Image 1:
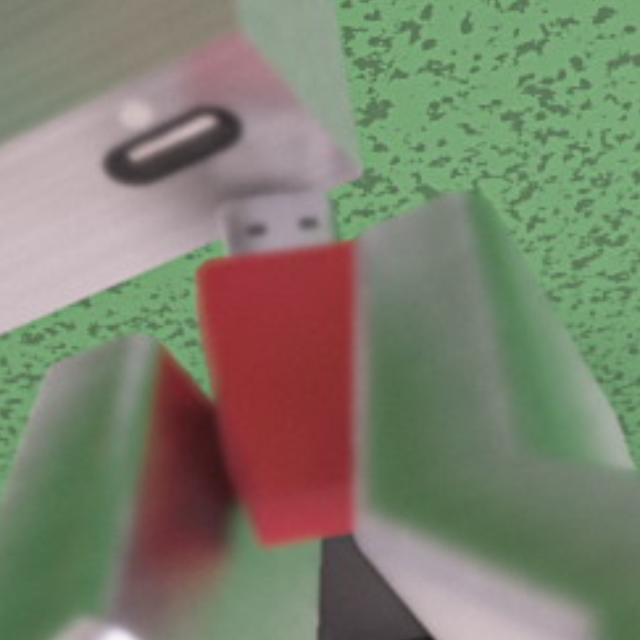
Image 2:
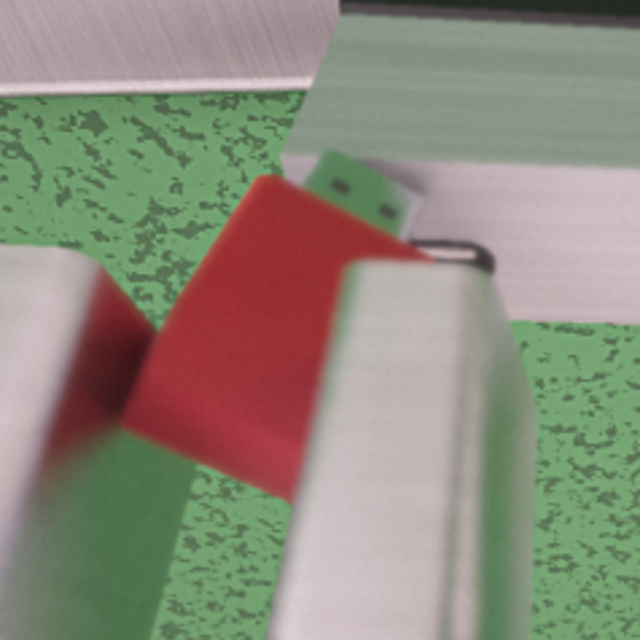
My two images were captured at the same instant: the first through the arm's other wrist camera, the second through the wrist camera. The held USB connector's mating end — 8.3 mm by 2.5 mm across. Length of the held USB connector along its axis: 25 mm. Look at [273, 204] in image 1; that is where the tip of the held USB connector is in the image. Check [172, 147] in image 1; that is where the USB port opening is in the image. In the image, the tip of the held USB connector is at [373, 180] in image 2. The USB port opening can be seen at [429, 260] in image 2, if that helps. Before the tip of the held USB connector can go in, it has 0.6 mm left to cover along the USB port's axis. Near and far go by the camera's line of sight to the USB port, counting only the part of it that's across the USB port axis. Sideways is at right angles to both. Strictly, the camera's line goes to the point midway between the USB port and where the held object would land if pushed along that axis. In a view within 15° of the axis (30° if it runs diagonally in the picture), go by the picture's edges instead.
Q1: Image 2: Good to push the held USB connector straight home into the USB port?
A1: Not yet. Swing the held USB connector's rear end 6° right, pivoting on its tip. Roll it 32° counterclockwise, as seen from its rear end. Move the held USB connector 6 mm right and 7 mm farther from the camera. Then push it straight in.
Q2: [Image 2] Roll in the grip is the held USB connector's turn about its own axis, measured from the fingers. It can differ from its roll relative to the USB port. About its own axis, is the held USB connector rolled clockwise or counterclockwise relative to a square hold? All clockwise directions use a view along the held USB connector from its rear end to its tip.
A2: Clockwise
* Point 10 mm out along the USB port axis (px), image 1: [180, 264]
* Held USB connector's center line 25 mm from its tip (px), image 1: [352, 502]
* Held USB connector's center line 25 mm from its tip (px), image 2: [230, 440]
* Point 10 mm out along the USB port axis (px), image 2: [402, 354]
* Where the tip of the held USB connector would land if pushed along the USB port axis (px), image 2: [375, 175]
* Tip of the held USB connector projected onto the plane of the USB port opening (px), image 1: [272, 198]
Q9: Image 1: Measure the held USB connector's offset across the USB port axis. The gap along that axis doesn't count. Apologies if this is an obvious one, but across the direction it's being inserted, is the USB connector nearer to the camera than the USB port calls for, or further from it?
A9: further
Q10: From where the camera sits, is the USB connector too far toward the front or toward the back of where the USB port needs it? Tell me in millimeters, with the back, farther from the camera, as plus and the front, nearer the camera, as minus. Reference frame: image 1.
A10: +6 mm
